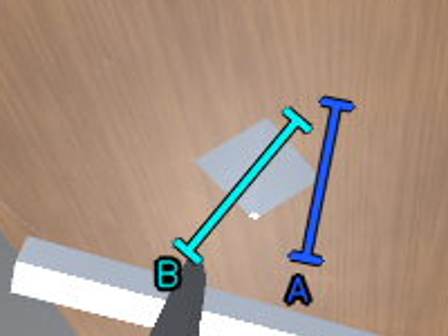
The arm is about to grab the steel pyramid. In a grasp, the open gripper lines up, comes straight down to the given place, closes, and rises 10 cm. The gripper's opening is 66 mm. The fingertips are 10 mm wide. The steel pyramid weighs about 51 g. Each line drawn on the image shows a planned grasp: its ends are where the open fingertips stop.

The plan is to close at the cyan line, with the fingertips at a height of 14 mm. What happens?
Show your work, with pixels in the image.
Open fingertips: (187, 251) and (297, 120)
Way in: clear.
The fingers overlap it by 6 mm from their tips.
They meet a corner or a slope.
That's too steep for friction to hold.
Answer: It slips out as the fingers close.
